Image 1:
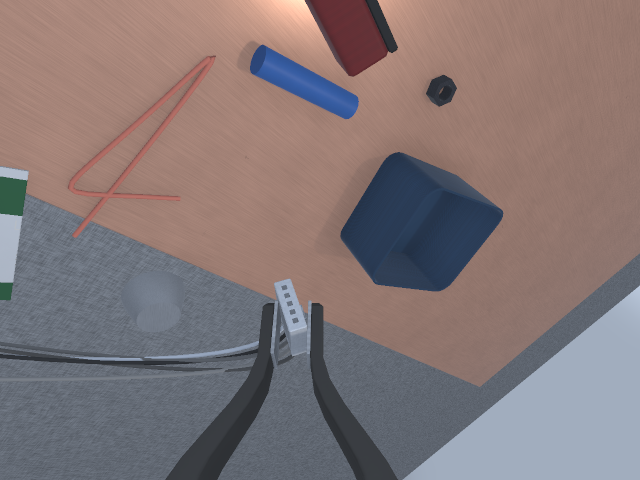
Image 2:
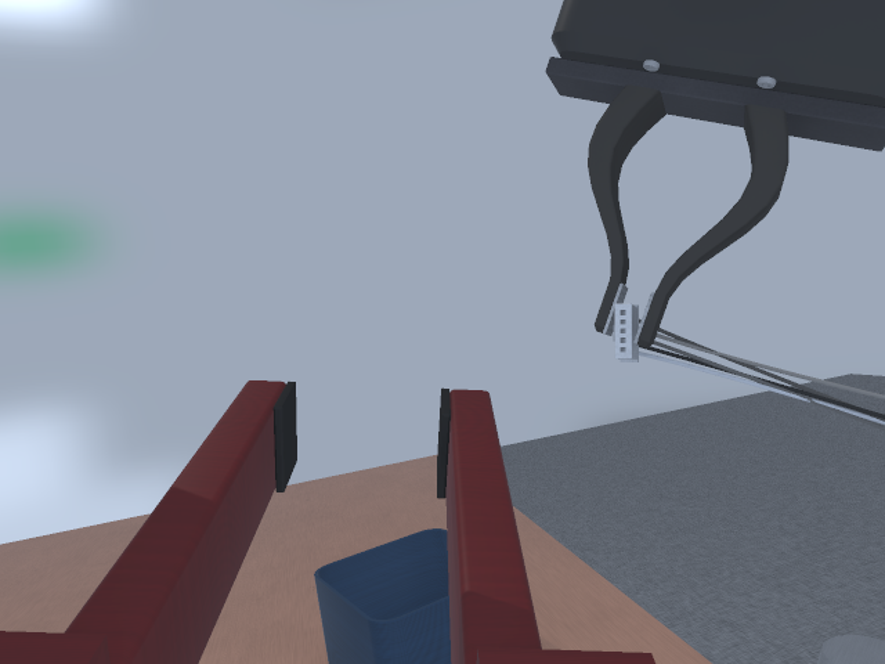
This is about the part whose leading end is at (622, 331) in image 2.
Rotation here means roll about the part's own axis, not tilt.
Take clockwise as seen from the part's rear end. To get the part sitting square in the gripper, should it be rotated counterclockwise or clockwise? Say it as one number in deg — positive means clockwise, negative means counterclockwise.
-19.2
